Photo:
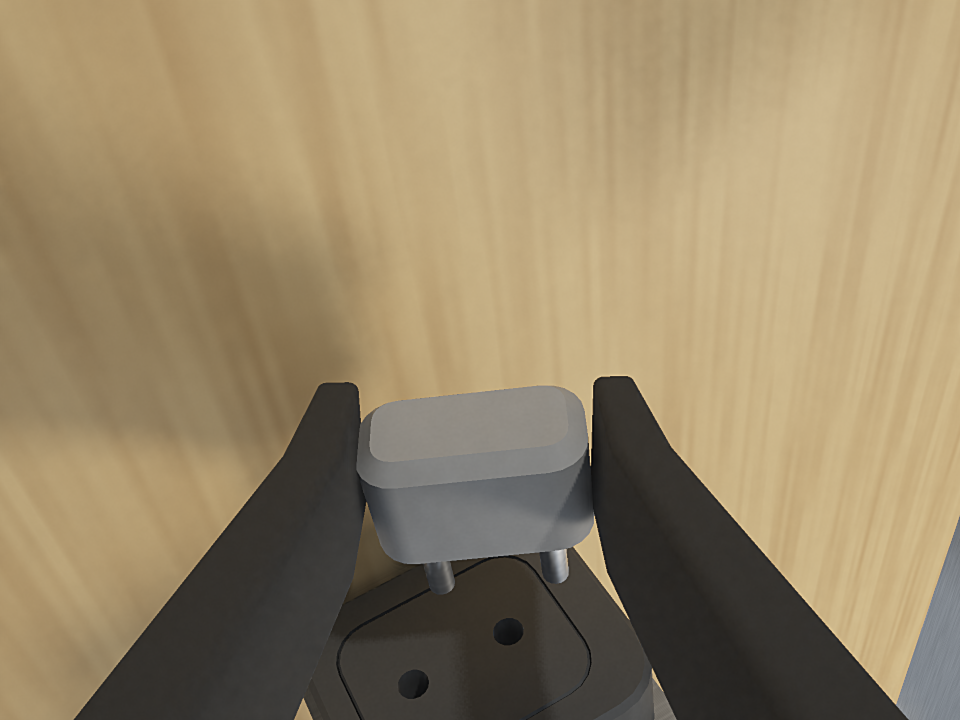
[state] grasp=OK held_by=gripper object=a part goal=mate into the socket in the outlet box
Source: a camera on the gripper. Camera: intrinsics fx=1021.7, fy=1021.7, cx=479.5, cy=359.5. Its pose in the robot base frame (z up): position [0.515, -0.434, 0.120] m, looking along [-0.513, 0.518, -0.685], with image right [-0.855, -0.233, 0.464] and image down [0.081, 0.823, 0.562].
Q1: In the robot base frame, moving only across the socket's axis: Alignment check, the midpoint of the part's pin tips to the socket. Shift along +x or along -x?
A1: +x
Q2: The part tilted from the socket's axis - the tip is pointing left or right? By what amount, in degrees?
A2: 1° left
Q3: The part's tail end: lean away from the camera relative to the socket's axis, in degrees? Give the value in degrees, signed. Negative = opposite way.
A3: 0
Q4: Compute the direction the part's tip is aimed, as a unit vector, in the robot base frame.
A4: [-0.40, 0.92, -0.01]
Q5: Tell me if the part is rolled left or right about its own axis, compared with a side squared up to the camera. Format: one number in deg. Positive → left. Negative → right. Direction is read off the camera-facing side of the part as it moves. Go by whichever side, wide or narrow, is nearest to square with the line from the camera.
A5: 7
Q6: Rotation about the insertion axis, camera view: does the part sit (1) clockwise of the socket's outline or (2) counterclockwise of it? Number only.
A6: 1
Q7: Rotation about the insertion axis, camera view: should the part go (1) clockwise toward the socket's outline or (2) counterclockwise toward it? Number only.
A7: 2
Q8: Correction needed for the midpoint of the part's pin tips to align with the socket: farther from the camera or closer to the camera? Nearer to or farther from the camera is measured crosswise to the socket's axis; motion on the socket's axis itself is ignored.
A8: closer
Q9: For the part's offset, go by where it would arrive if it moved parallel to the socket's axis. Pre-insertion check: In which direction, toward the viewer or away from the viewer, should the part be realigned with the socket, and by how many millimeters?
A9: Toward the viewer, 1.9 mm
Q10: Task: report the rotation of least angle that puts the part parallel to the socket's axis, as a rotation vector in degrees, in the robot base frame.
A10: [1, 0, 1]
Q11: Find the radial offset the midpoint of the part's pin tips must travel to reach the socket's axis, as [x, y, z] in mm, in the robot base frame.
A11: [8.8, 4.0, -0.7]
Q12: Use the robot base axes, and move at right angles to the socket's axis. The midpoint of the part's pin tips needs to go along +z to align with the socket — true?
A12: no
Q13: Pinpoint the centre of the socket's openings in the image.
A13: (461, 657)
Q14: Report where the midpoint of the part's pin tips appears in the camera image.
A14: (498, 579)
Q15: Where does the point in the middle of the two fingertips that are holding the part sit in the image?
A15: (477, 443)
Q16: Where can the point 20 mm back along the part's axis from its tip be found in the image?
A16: (484, 505)
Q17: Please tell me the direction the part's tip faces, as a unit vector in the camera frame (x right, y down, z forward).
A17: [0.12, 0.72, 0.69]
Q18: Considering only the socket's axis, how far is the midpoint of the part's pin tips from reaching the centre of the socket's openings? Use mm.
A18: 16.9 mm
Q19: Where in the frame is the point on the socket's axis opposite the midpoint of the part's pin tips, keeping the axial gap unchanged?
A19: (445, 604)
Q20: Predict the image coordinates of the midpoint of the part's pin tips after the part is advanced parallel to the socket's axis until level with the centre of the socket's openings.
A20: (511, 633)
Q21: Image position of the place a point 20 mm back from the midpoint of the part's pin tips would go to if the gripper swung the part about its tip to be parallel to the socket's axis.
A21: (482, 505)
